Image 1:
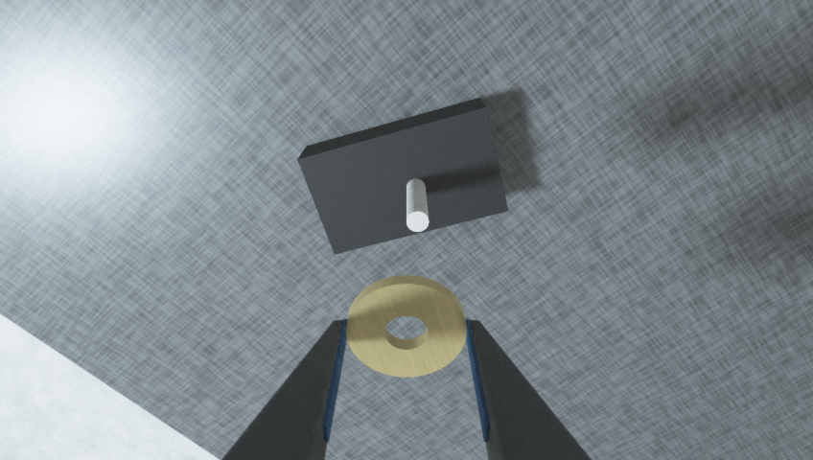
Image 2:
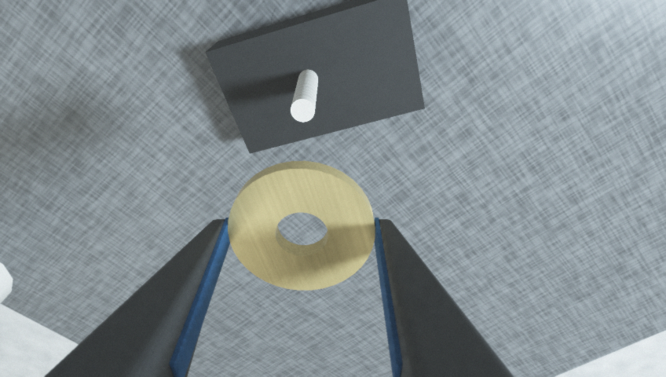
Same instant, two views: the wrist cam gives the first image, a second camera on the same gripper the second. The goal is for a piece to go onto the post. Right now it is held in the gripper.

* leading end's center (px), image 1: (406, 323)
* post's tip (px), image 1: (417, 221)
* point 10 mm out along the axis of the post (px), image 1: (418, 231)
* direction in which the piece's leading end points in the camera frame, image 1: [0.00, -0.48, 0.88]
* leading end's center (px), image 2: (302, 224)
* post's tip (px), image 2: (302, 110)
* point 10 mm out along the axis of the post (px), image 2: (301, 120)
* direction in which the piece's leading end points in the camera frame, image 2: [0.00, -0.48, 0.88]
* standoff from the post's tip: 73.4 mm
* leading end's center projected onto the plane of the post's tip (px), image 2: (314, 113)
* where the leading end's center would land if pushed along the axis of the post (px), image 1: (406, 219)
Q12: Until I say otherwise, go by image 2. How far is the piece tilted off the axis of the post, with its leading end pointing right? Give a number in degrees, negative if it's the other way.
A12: +1
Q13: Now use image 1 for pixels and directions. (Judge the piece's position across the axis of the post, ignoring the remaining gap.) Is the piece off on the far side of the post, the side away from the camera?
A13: No
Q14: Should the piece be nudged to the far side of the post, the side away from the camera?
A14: Yes
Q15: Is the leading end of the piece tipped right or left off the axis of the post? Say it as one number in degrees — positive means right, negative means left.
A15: 0
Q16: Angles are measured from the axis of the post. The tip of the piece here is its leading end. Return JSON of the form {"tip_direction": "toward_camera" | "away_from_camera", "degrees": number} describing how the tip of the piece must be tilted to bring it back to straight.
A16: {"tip_direction": "away_from_camera", "degrees": 3}
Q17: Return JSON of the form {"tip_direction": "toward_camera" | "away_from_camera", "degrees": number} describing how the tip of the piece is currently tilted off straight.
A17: {"tip_direction": "toward_camera", "degrees": 3}
